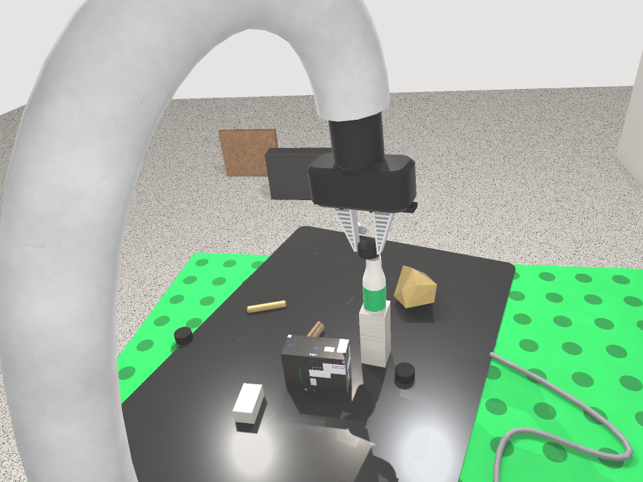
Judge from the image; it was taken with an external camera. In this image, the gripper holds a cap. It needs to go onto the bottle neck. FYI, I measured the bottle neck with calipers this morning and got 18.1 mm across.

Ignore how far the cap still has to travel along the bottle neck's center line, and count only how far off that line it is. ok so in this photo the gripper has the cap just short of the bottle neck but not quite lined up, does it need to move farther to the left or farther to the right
farther to the right
